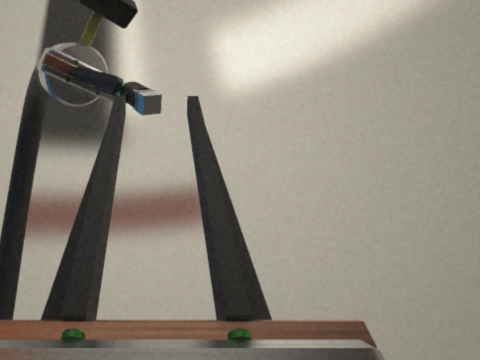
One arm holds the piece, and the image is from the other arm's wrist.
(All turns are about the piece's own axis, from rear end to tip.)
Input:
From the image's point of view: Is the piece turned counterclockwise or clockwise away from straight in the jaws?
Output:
Counterclockwise
